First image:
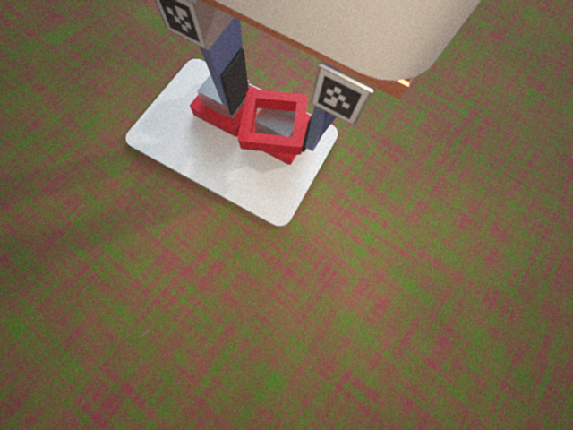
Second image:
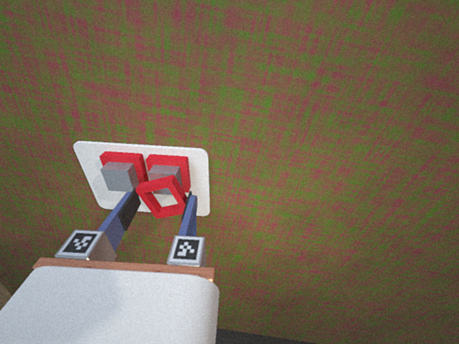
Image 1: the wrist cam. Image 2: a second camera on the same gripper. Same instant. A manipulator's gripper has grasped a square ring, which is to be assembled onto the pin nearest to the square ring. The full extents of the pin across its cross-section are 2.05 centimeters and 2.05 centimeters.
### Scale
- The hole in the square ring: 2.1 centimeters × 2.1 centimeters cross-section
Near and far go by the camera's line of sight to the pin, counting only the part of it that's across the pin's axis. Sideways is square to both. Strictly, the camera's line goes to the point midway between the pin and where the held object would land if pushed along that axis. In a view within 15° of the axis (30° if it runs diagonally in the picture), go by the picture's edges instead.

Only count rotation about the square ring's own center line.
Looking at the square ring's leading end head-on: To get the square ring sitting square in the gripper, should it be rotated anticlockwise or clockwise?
anticlockwise

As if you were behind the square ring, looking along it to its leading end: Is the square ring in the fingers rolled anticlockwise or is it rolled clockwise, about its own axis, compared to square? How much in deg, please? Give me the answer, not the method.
anticlockwise, 22°

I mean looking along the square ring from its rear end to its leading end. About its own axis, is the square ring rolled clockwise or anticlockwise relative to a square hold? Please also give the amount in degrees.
anticlockwise, 22°
